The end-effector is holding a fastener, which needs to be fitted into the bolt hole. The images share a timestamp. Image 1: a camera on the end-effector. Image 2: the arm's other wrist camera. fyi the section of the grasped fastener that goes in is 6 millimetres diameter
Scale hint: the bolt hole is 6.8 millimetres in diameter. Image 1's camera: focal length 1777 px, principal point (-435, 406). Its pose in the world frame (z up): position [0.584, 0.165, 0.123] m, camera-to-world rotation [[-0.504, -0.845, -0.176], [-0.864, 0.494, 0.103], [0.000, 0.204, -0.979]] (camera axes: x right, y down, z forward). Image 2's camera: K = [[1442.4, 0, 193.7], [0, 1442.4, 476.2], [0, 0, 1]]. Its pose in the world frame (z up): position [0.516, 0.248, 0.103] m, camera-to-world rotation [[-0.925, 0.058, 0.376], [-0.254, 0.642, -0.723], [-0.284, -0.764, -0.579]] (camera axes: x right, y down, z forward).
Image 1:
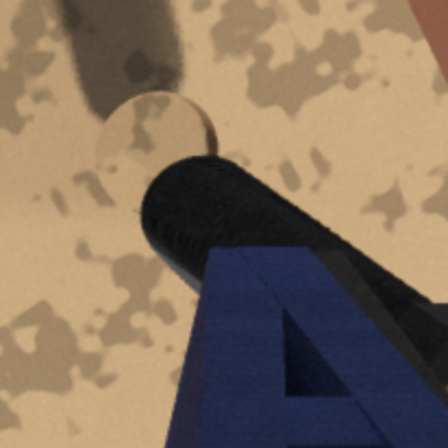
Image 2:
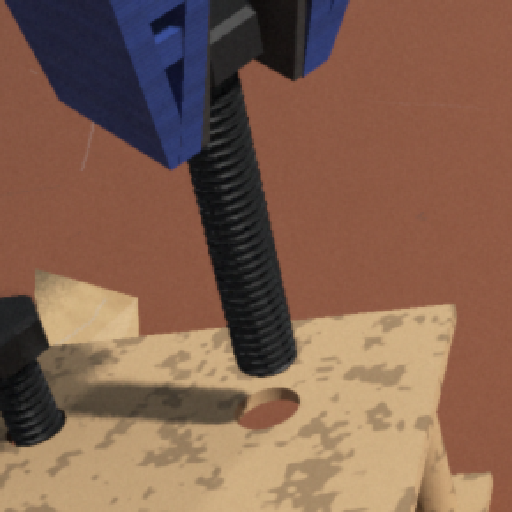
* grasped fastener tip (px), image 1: (195, 209)
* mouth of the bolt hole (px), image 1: (156, 153)
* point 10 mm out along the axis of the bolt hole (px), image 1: (222, 166)
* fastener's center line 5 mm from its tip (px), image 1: (225, 233)
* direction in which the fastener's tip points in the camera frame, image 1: [0.04, -0.35, 0.94]
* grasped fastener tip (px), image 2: (266, 358)
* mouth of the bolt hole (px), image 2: (266, 408)
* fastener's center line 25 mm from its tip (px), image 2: (215, 131)
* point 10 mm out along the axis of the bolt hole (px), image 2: (239, 324)
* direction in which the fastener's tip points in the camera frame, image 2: [0.21, 0.69, 0.69]
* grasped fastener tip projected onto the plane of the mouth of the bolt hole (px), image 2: (284, 414)
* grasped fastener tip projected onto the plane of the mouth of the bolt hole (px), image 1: (153, 197)

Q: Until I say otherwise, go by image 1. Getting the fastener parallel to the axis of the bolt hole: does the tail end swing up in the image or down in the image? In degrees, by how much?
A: up, 9°

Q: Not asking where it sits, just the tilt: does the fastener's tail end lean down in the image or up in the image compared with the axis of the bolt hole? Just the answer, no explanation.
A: down

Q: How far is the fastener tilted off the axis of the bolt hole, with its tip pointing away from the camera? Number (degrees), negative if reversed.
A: 0

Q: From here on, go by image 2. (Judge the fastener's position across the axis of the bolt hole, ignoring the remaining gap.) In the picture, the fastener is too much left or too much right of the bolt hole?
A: Too much right

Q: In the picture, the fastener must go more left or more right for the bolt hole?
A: More left
